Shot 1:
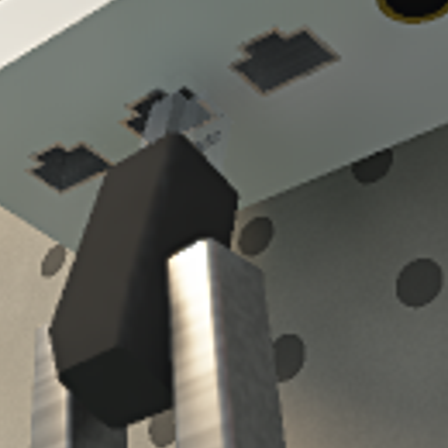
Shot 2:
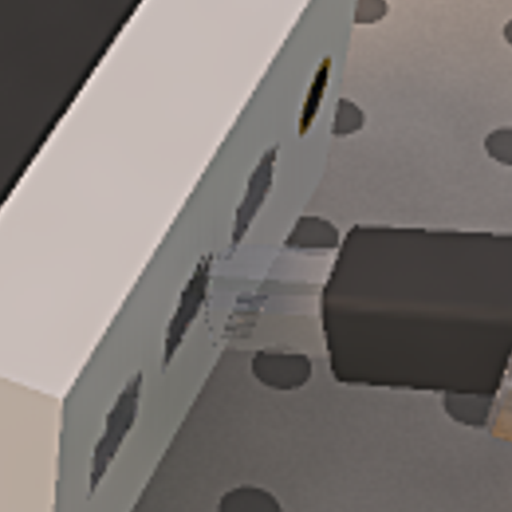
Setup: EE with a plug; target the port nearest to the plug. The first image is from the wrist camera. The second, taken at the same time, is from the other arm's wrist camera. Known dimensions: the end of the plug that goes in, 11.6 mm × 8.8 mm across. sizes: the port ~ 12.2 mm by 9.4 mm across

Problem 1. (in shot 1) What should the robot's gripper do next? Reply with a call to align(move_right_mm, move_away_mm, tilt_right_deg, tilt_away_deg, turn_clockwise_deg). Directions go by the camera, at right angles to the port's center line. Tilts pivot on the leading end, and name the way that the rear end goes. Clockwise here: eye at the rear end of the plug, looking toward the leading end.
align(-2.9, 3.0, 8, 15, 1)

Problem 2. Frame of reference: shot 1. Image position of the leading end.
(188, 122)

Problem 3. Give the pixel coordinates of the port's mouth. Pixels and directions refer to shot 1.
(169, 119)

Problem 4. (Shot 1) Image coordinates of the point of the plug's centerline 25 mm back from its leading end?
(159, 232)

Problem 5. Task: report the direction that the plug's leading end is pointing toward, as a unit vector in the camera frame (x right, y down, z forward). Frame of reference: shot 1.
[0.22, -0.49, 0.84]

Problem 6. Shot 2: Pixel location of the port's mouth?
(187, 311)

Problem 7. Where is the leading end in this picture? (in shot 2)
(222, 294)

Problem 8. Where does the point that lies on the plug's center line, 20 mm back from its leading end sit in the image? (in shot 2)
(383, 306)

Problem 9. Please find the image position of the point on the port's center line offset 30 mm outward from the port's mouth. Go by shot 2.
(423, 395)

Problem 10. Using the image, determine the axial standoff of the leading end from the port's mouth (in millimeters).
2.8 mm

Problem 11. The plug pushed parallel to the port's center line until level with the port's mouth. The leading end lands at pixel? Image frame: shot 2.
(200, 287)

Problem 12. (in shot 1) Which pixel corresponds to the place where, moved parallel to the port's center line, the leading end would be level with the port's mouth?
(189, 107)

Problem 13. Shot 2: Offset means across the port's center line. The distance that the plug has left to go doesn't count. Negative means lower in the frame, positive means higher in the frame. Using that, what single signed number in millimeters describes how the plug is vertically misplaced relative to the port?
+3.3 mm

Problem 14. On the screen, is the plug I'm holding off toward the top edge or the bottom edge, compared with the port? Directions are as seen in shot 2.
top

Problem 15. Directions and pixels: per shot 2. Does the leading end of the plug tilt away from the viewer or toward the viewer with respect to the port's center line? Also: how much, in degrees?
Away, 9°

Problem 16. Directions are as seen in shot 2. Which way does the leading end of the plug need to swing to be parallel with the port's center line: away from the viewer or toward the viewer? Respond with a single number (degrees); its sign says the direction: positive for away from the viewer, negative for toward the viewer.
-9
